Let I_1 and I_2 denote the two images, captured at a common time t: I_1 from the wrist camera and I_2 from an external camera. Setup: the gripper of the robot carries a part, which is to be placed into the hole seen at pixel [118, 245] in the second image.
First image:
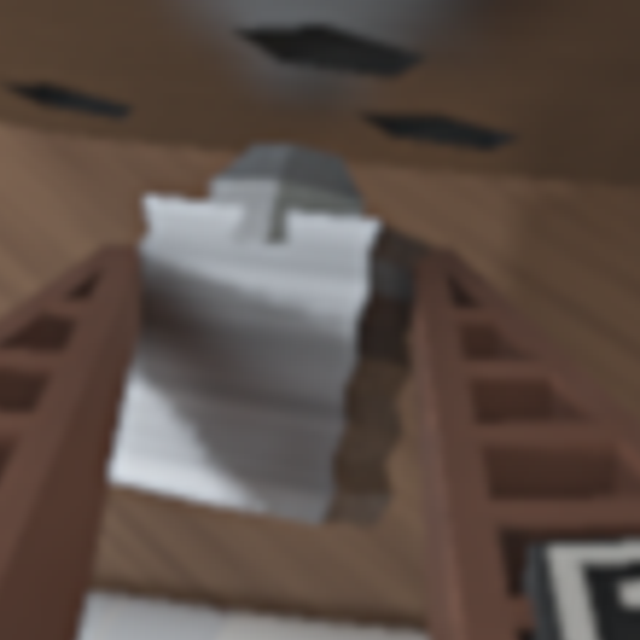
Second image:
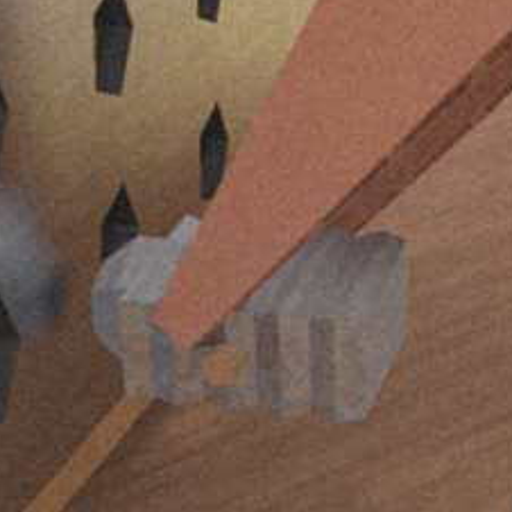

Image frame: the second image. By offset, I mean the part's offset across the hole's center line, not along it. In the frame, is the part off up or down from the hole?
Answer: down
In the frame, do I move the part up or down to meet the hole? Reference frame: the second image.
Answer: up
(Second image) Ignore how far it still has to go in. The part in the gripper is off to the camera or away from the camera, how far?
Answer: To the camera, 13.0 mm.
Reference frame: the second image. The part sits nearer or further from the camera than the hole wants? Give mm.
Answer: Nearer, 13.0 mm.
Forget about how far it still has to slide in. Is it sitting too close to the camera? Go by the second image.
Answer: Yes
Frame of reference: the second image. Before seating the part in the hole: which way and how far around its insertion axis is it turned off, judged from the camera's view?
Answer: counterclockwise 5°
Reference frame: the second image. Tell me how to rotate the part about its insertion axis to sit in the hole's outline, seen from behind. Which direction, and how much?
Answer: Clockwise, 5 degrees
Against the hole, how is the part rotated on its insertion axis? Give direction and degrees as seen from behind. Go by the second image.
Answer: Anticlockwise 5°
